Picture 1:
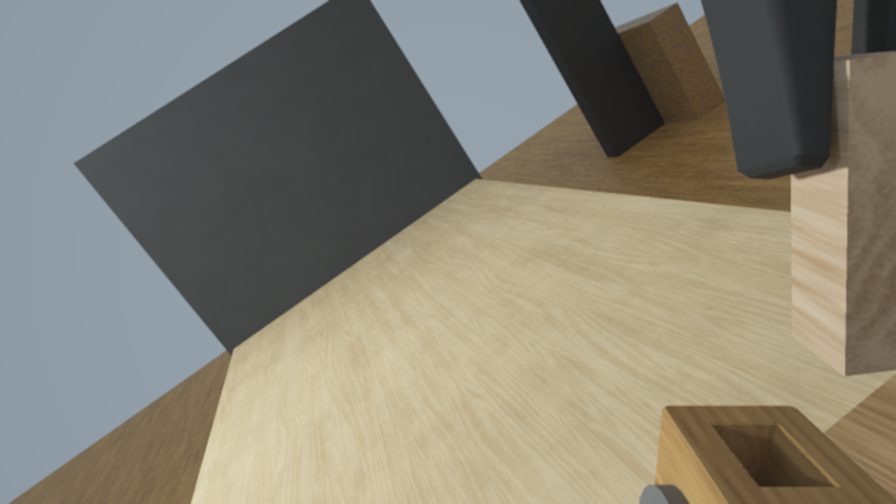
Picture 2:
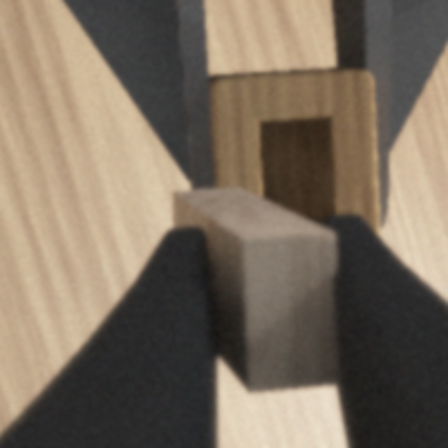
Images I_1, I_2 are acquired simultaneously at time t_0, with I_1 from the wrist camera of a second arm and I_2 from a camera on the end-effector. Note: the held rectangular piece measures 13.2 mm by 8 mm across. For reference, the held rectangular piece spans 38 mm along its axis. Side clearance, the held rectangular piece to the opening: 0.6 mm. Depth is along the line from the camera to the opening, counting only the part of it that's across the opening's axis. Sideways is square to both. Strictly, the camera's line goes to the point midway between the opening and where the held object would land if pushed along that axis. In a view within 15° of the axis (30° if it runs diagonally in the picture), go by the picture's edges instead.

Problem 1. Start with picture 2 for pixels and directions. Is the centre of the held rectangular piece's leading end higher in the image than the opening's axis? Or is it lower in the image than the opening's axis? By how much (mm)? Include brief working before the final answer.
Tip at (208, 245), opening at (297, 176)
Gap along the axis ≈ 11.5 mm
Pushed straight in, it lands at (204, 230)
Its miss has a component of 54.1 px toward the bottom of the picture
Scale that way ≈ 7.91 px/mm
Offset = 54.1 / 7.91 = 6.8 mm
=> lower, 6.8 mm

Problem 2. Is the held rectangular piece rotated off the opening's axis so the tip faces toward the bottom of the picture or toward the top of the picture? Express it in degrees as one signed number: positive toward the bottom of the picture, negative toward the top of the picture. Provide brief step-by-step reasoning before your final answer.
Tip at (208, 245)
30 mm back along its center line: (269, 294)
If it were straight, that would be at (221, 298)
The difference has a component of 2.6 px toward the top of the picture
At about 10.77 px/mm, that's 2.6 / 10.77 = 0.2 mm
Its back end leans asin(0.2 / 30) = 0° that way
=> 0

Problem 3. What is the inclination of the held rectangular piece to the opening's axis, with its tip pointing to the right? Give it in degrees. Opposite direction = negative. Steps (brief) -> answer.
Tip at (208, 245)
30 mm back along its center line: (269, 294)
If it were straight, that would be at (221, 298)
The difference has a component of 47.5 px to the right
At about 10.92 px/mm, that's 47.5 / 10.92 = 4.3 mm
Its back end leans asin(4.3 / 30) = 8° that way, so its tip points to the left
=> -8

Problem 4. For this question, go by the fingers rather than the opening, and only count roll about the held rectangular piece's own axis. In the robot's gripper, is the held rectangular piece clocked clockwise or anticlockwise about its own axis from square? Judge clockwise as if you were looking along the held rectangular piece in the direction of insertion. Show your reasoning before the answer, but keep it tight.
Across its tip, its midline runs from (206, 189) to (210, 301)
Square in the fingers, that would run from (203, 189) to (213, 301)
So it's rolled about 3° clockwise
=> clockwise

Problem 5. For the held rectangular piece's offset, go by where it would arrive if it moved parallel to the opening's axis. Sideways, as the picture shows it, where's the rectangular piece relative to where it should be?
Too far left
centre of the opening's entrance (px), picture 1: (768, 451)
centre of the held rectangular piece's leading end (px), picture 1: (846, 350)
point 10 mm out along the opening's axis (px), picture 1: (779, 381)
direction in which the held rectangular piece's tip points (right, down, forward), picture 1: [0.15, 0.96, 0.25]
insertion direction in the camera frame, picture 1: [0.00, 0.97, 0.26]
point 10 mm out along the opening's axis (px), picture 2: (307, 184)
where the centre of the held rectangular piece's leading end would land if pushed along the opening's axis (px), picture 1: (833, 427)
